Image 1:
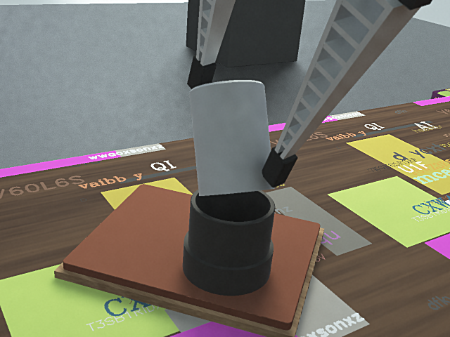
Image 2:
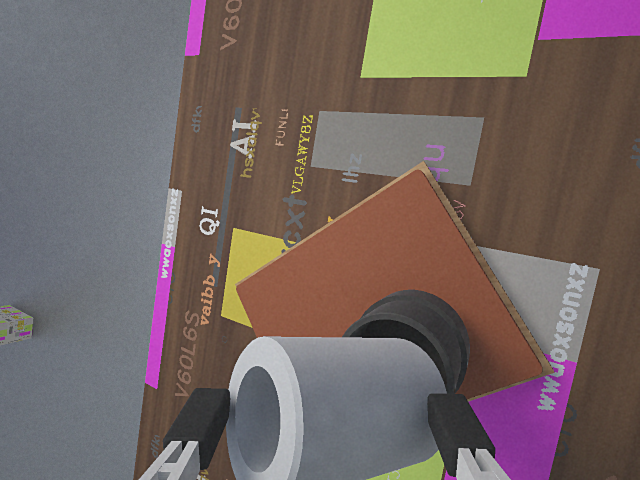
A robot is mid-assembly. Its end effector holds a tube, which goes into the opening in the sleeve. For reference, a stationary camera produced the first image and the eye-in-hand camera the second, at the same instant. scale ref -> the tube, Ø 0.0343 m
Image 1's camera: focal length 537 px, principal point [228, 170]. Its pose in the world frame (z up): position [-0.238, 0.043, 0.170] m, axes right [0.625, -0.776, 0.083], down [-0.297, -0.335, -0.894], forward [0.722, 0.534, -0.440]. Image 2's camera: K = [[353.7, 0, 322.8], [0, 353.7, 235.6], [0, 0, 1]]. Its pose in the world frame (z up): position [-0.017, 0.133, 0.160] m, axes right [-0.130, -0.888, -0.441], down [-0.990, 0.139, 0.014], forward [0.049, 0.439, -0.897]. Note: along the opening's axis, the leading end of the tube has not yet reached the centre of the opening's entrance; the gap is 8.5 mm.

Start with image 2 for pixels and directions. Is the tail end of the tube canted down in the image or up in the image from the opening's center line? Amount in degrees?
up, 10.7 degrees

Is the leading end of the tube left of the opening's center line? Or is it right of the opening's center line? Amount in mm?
right, 5 mm

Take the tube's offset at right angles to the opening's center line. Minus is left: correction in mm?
-5 mm

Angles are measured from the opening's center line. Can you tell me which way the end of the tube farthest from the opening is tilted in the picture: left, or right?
Left

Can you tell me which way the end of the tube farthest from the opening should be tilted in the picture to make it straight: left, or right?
Right

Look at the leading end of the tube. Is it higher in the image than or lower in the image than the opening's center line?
lower

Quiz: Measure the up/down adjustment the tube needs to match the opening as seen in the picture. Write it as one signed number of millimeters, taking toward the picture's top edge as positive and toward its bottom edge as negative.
+3 mm
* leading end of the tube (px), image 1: [236, 192]
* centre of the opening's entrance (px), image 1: [233, 201]
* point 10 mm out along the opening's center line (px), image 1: [234, 183]
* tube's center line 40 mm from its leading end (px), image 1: [228, 104]
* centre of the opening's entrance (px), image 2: [390, 373]
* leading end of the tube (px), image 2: [398, 397]
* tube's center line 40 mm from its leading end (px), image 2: [285, 412]
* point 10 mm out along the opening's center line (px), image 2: [381, 385]
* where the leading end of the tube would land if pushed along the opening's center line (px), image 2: [405, 386]
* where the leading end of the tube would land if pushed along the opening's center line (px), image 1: [235, 208]

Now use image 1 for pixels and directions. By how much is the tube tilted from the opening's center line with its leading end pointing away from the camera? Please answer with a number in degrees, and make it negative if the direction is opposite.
-27.1

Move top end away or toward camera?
toward
